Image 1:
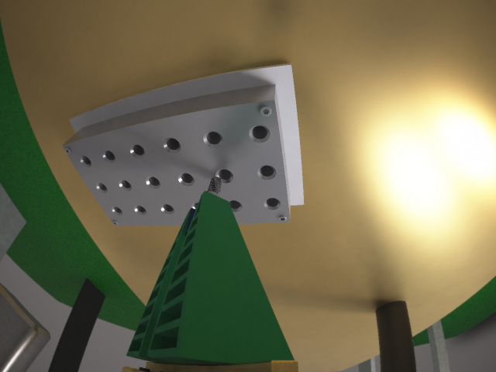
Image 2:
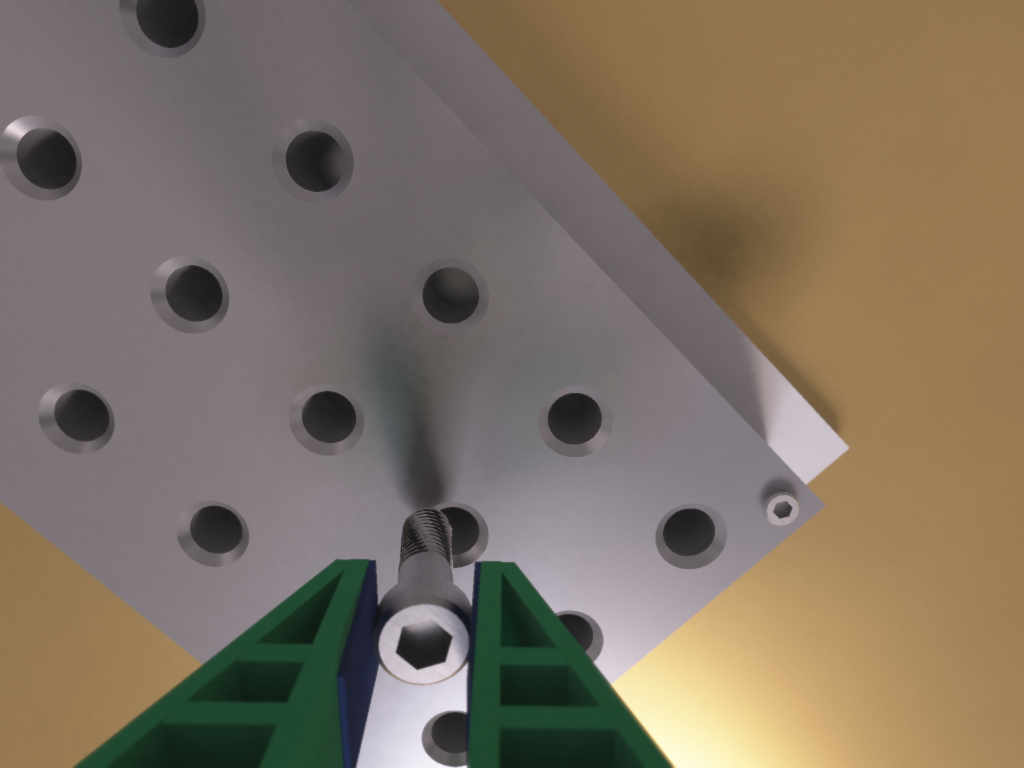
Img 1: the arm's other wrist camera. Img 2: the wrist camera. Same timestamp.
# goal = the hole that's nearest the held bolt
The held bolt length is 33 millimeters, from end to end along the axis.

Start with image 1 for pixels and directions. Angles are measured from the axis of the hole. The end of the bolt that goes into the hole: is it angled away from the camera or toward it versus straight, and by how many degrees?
Away from the camera, 5°

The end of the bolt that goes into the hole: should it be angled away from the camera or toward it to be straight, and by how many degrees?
Toward the camera, 5°

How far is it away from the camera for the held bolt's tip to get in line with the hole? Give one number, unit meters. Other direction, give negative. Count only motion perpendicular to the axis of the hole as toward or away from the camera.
-0.0029

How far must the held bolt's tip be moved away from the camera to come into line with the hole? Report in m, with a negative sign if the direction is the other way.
-0.0029
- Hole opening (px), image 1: [224, 176]
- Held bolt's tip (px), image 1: [216, 181]
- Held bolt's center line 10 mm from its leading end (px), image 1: [214, 190]
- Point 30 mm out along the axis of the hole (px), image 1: [214, 208]
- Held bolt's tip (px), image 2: [426, 529]
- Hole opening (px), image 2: [452, 535]
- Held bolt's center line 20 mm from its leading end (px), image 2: [425, 591]
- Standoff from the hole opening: 0.0038 m
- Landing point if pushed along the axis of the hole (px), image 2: [429, 519]
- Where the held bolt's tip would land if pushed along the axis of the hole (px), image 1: [217, 177]

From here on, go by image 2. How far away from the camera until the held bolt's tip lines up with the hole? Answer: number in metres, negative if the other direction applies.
0.0021
